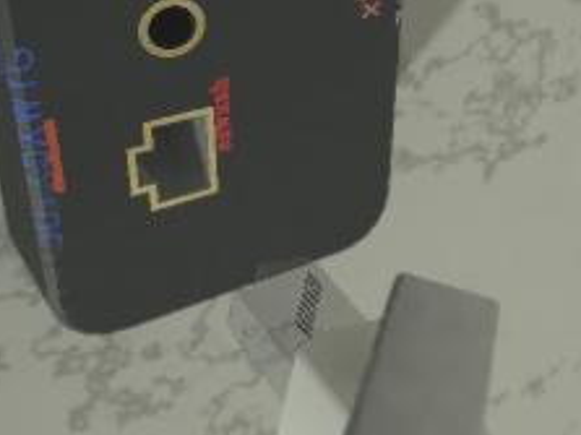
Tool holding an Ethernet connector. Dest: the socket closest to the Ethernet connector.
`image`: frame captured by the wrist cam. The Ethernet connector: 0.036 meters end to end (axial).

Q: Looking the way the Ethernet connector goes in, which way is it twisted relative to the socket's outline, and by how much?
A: Clockwise, 13°

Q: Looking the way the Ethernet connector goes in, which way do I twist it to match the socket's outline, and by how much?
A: Counterclockwise, 13°

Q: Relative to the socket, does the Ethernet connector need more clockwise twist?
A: No.

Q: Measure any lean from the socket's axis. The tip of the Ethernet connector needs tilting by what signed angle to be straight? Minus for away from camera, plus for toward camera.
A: +3°

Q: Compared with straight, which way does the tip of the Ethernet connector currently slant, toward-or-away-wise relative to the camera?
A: Away from the camera

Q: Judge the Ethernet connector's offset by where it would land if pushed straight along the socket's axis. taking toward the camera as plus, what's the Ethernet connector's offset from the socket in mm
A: -4.1 mm

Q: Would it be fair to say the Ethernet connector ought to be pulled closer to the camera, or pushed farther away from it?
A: pulled

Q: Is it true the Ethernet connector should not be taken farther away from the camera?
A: Yes
